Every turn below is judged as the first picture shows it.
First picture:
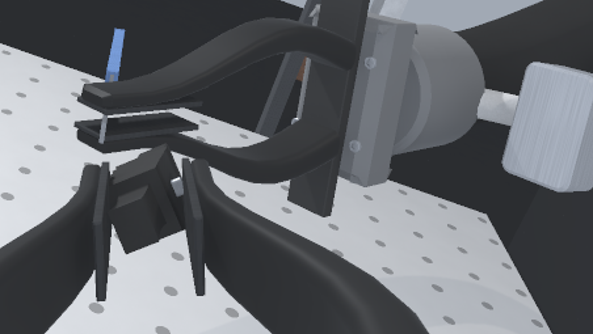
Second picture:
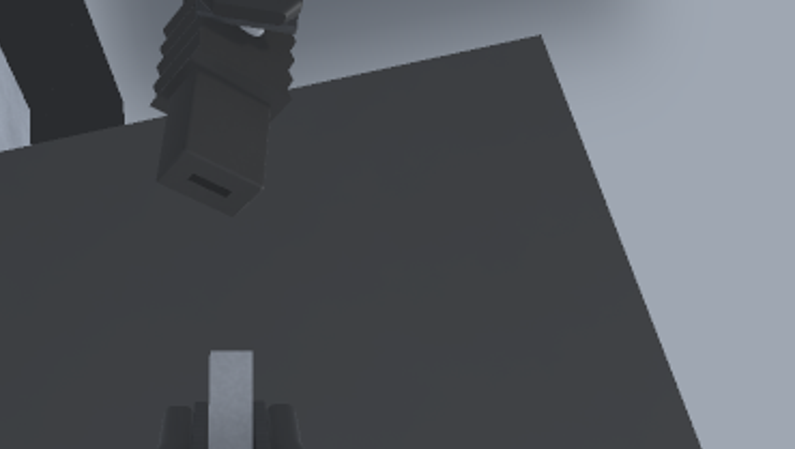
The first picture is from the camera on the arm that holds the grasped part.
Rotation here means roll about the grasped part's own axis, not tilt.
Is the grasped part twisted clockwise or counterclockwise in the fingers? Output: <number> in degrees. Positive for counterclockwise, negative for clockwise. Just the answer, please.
21

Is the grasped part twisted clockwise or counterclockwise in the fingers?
counterclockwise
